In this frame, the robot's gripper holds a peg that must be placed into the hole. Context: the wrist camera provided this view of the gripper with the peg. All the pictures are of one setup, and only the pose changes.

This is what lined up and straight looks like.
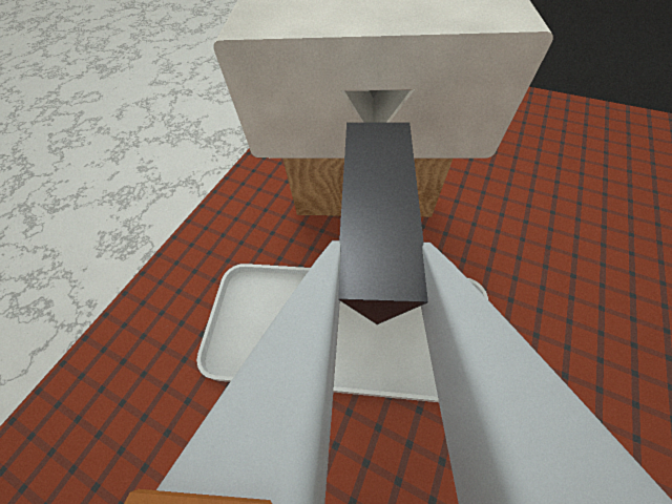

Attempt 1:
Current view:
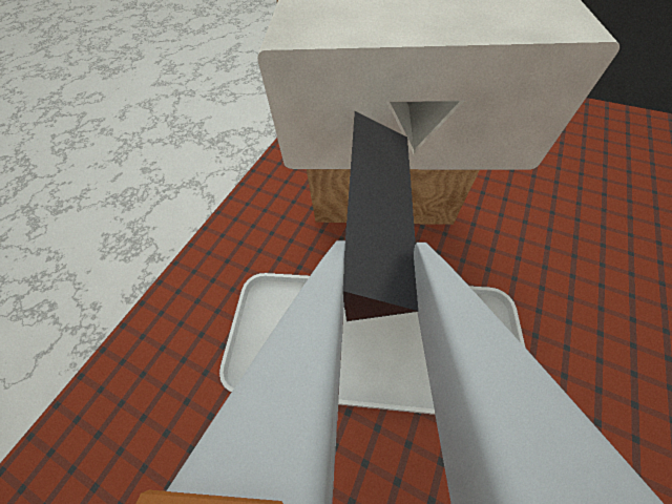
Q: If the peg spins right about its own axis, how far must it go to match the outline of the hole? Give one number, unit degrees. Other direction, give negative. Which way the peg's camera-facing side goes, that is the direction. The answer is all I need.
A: -28
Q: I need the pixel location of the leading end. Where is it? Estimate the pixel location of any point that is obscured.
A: (372, 137)
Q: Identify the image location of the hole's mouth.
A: (420, 120)
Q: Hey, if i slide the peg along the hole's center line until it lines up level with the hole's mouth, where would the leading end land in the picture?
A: (372, 121)
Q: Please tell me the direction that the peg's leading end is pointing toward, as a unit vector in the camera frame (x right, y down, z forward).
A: [0.08, -0.85, 0.51]

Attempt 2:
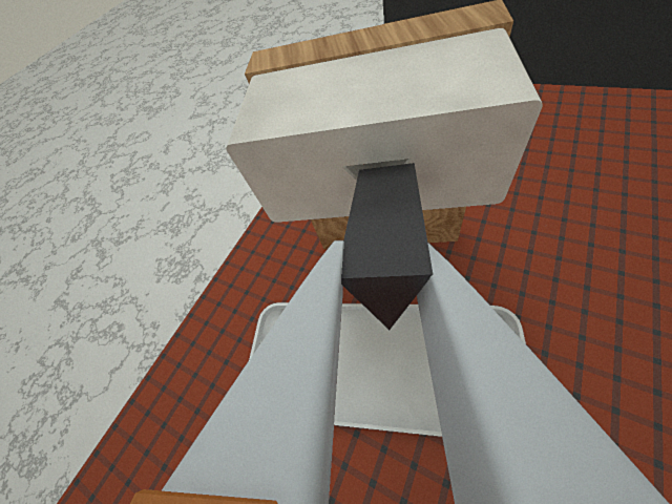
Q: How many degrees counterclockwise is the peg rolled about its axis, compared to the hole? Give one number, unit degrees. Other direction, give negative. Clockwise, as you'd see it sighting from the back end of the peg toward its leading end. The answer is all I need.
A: 1
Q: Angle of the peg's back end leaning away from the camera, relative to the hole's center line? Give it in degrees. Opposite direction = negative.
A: -22
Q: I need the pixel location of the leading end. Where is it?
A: (387, 181)
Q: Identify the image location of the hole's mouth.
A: (377, 177)
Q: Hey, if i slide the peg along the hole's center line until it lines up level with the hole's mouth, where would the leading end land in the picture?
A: (387, 176)
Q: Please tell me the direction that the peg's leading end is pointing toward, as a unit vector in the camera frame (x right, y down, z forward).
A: [0.15, -0.60, 0.78]

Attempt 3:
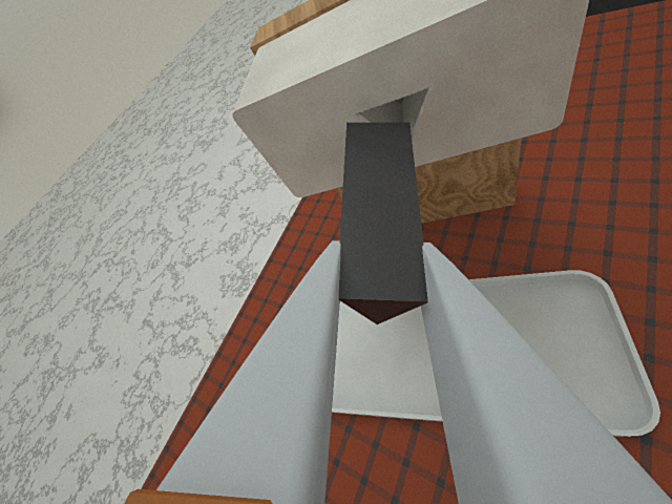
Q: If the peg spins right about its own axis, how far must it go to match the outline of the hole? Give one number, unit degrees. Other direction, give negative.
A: -21
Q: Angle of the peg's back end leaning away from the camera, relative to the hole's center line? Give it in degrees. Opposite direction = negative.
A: 1
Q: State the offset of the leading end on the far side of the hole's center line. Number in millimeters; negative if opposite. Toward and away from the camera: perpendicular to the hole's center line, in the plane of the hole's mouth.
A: 2.2
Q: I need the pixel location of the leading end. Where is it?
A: (376, 137)
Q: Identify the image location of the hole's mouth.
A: (397, 120)
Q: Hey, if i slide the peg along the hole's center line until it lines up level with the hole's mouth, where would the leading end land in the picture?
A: (376, 127)
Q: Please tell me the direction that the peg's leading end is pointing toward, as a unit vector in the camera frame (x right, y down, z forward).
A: [0.06, -0.86, 0.51]

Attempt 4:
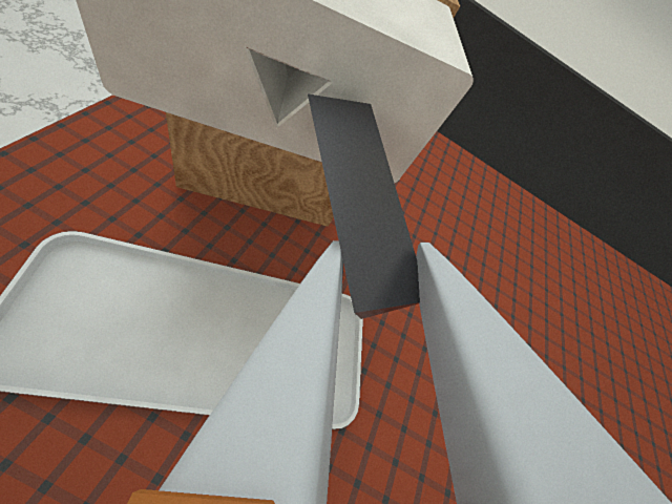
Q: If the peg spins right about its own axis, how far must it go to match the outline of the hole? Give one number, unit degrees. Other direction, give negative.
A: 0
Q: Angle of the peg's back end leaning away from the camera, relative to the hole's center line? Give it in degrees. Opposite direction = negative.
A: 9
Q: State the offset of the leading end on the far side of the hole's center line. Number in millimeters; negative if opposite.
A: 2.2
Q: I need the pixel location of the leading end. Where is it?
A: (333, 114)
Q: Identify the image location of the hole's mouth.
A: (285, 88)
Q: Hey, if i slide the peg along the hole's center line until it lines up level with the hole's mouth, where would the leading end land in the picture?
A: (334, 107)
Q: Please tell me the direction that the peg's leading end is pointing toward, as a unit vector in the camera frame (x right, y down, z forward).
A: [-0.19, -0.93, 0.31]

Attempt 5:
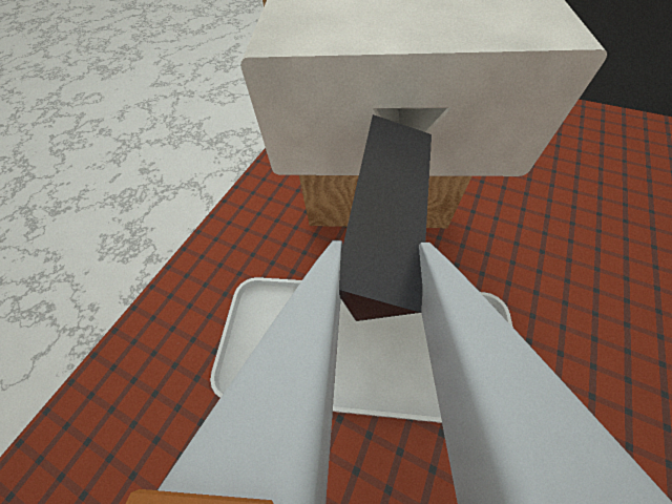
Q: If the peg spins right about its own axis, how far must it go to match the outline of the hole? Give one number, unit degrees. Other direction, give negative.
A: -15
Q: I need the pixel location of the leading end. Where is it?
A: (395, 138)
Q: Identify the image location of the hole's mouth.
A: (408, 127)
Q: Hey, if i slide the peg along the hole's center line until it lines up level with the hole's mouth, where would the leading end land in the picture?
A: (394, 127)
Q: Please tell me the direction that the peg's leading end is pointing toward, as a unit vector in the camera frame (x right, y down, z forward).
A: [0.20, -0.84, 0.50]
